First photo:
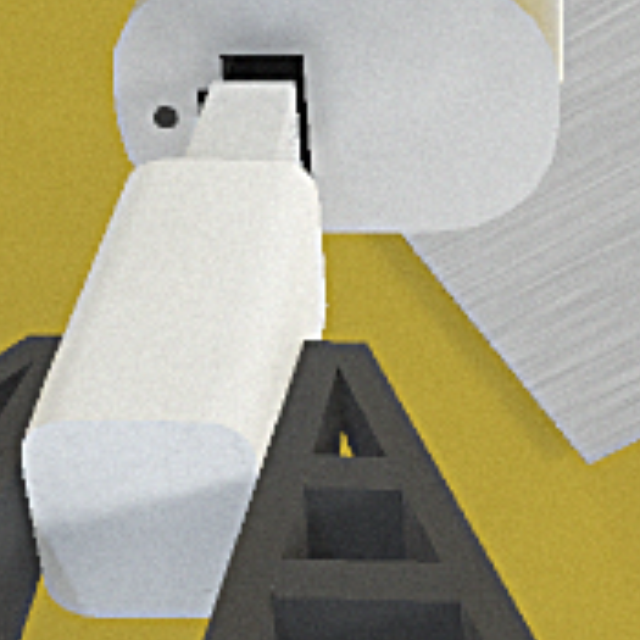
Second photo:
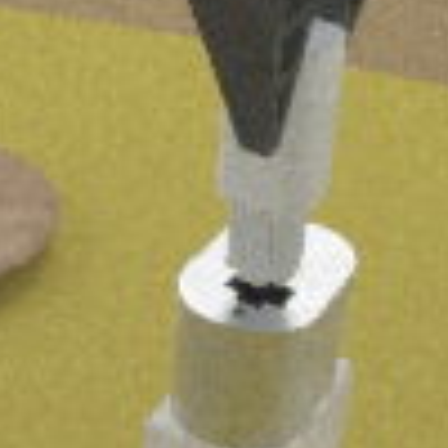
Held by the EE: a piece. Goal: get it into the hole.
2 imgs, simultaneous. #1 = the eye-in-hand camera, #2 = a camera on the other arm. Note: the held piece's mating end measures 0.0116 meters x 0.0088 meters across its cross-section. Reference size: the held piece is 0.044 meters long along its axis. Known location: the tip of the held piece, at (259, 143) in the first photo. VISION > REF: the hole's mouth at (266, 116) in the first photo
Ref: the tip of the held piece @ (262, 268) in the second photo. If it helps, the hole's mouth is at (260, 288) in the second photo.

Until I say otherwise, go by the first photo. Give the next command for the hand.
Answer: It's lined up and straight, so guide it straight in.
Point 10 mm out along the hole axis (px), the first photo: (248, 180)
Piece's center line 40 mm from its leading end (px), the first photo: (162, 475)
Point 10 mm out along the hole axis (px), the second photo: (265, 239)
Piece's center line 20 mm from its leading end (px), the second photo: (274, 166)
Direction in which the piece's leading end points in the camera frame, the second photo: [-0.02, 0.78, 0.63]
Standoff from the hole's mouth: 4.2 mm
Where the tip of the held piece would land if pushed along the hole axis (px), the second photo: (260, 288)
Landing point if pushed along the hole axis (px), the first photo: (267, 117)
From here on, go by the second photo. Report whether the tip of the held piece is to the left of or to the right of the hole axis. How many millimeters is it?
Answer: Right, 0.1 mm
